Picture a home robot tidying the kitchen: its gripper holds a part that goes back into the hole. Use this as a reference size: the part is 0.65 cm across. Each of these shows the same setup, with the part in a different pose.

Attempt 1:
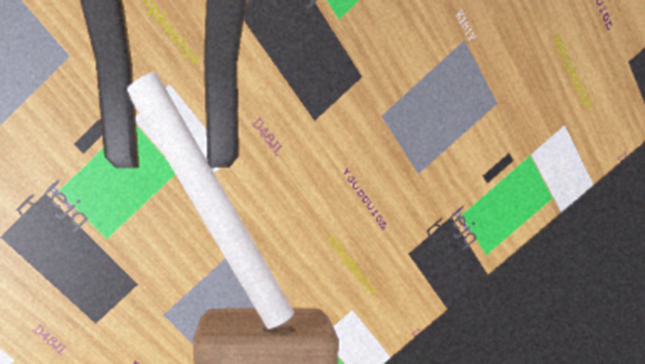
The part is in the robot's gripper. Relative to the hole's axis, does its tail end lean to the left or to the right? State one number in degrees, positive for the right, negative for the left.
-30
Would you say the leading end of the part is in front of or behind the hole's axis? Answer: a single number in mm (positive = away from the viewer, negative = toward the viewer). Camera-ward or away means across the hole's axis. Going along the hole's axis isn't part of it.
-4

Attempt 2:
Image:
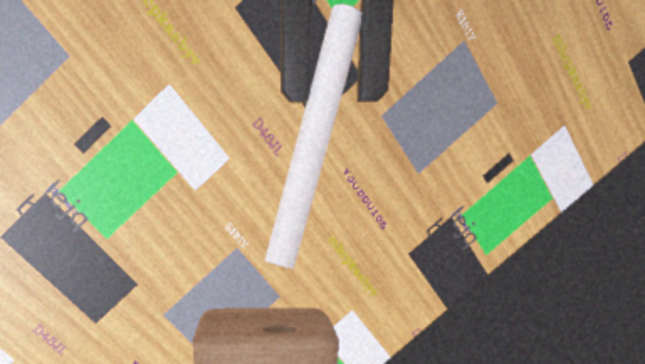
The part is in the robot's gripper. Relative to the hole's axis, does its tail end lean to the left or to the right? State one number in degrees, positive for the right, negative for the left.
+15
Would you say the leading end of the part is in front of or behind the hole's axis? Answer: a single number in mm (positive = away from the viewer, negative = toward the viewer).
+5

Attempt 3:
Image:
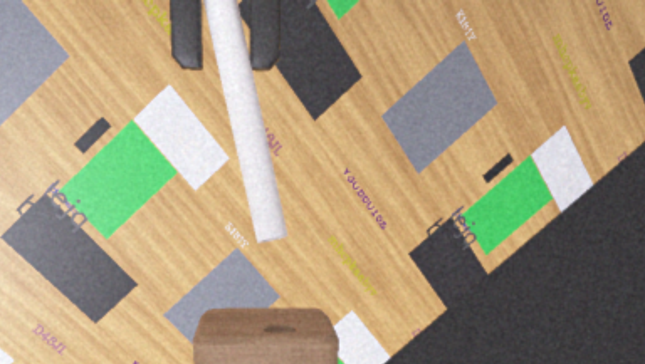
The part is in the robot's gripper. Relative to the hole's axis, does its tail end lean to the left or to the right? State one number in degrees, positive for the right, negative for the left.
-13
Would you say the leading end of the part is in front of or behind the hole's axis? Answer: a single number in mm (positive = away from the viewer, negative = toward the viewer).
+2

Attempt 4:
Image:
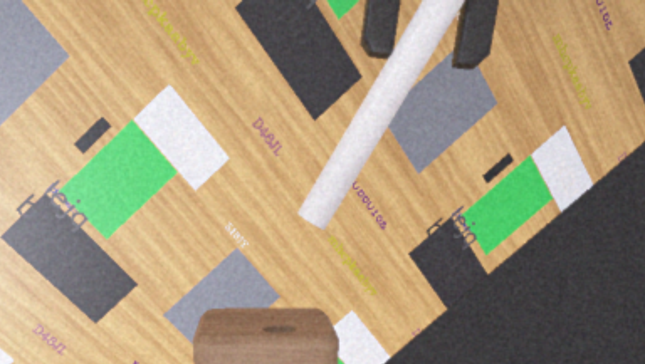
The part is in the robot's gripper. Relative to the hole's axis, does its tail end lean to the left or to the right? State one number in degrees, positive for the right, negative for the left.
+31
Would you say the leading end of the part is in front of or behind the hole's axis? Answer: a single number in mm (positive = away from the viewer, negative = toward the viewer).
+2

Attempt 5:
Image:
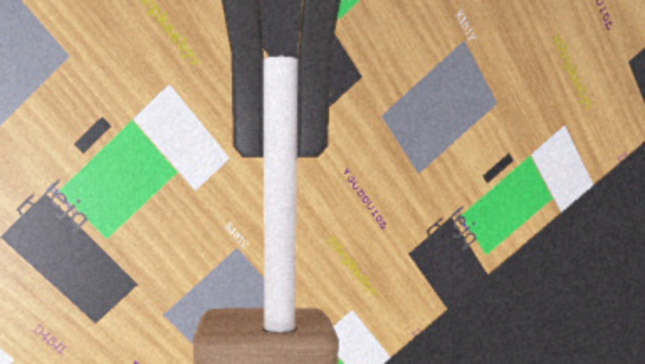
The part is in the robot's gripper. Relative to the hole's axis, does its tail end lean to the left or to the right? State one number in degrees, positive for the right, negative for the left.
0
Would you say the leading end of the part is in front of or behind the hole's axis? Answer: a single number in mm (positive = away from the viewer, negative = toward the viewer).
0

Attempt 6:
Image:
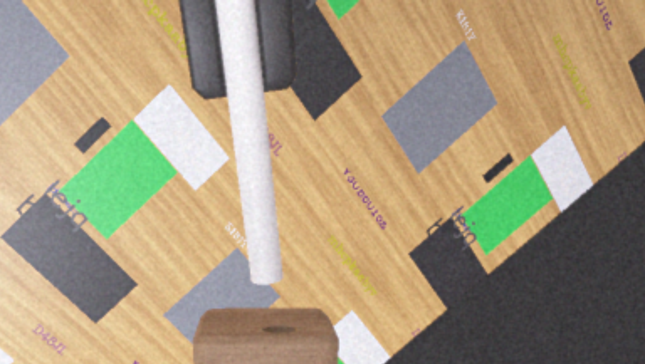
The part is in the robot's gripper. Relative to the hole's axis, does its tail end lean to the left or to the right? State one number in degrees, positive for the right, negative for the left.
-6
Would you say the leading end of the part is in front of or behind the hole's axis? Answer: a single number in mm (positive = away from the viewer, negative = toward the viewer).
-3

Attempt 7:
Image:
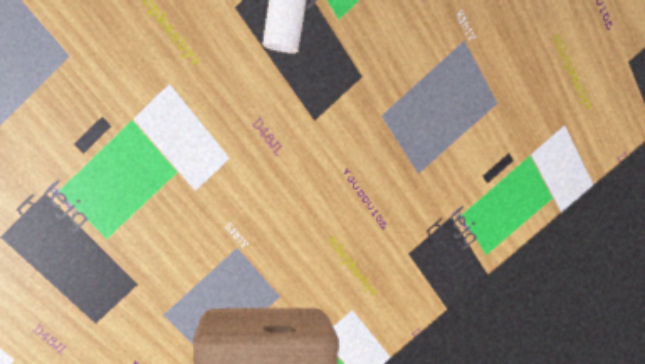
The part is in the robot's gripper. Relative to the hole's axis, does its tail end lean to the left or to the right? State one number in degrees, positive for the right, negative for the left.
+10
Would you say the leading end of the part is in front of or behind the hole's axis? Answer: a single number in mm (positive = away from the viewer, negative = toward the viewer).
-2

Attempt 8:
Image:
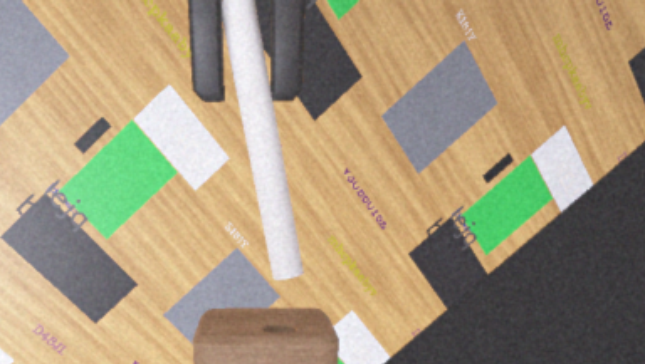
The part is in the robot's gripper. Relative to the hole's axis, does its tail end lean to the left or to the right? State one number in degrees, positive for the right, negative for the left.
-11
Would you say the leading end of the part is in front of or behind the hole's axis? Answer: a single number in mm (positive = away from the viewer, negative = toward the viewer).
+1
